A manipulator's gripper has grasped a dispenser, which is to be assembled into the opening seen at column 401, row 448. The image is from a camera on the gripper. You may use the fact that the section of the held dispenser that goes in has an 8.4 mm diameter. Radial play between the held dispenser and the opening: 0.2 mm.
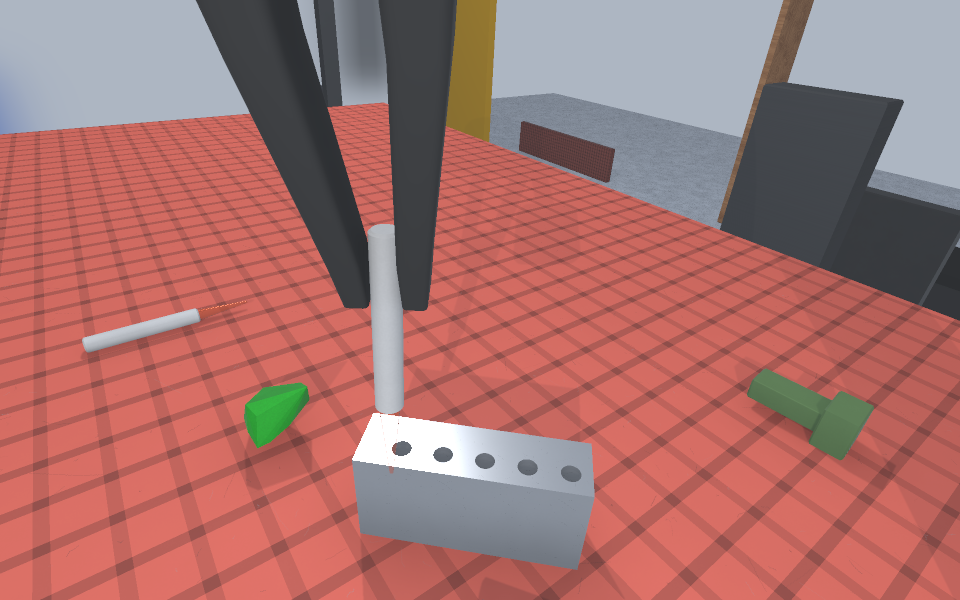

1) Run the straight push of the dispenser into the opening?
No. Move the dispenser 4.9 mm to the right and 14.6 mm away from the viewer. Then guide it straight in.
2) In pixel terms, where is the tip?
(391, 472)
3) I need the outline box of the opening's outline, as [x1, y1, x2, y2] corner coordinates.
[392, 441, 411, 456]
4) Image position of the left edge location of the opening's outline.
(391, 449)
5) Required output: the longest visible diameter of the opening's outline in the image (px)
20 px
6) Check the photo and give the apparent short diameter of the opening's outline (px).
15 px
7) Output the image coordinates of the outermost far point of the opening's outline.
(401, 441)
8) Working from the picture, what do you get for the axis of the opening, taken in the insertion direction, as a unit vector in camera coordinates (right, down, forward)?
[-0.04, 0.86, 0.51]
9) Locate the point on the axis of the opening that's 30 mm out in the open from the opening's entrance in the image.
(399, 397)
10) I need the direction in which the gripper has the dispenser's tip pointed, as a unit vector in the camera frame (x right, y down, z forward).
[-0.06, 0.88, 0.48]
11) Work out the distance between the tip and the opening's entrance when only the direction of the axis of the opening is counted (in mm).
2.5 mm
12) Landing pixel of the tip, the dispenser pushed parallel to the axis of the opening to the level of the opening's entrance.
(391, 476)
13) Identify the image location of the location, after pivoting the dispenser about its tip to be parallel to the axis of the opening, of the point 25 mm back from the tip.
(388, 428)
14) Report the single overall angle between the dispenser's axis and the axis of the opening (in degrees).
2 degrees
